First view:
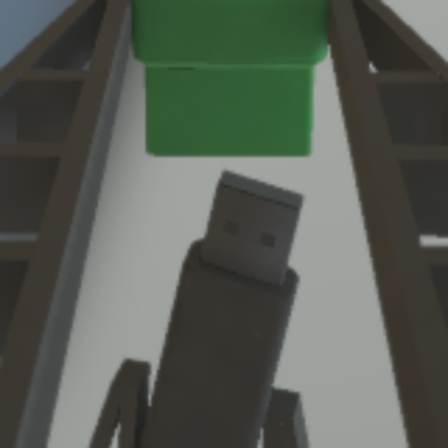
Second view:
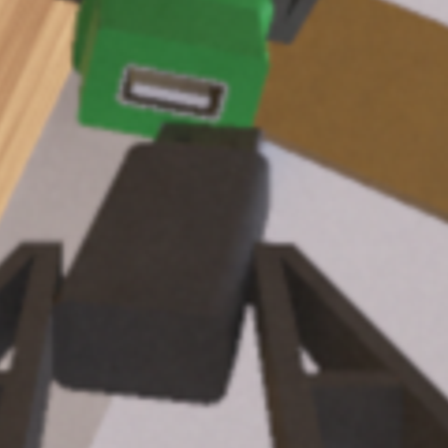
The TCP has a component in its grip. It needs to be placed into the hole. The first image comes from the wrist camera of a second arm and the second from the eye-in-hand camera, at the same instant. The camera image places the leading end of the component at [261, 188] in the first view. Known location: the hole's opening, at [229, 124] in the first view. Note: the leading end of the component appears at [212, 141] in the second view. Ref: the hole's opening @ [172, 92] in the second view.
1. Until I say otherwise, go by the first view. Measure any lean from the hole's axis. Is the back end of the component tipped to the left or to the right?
left
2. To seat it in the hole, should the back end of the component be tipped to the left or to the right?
right
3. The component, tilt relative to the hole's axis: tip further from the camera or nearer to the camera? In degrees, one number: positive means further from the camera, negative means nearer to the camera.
8.9
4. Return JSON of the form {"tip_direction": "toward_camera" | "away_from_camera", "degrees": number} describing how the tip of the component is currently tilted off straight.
{"tip_direction": "away_from_camera", "degrees": 8.9}
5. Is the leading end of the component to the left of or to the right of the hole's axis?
right
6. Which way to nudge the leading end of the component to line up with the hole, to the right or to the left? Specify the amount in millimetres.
left, 4.5 mm
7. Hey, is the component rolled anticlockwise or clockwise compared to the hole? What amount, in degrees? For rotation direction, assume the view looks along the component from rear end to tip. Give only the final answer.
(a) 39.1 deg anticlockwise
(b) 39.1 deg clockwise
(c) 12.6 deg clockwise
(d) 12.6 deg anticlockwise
d
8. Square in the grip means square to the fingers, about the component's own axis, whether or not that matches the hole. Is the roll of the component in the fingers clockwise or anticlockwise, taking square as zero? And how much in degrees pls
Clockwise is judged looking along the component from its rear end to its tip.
clockwise, 0.8 deg
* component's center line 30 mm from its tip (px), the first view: [214, 382]
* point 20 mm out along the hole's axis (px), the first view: [228, 247]
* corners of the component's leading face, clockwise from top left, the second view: [162, 119], [263, 127], [261, 163], [161, 154]
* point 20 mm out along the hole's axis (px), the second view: [175, 186]
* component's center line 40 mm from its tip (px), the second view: [155, 304]
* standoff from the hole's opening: 9.9 mm
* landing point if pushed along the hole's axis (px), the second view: [208, 97]
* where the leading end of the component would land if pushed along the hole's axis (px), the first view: [262, 126]
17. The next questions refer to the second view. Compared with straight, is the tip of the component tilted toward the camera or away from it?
The tip is tilted 11.7° away from the camera.
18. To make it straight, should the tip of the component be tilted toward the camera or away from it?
The tip should be tilted 11.7° toward the camera.
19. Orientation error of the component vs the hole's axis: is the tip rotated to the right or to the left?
right
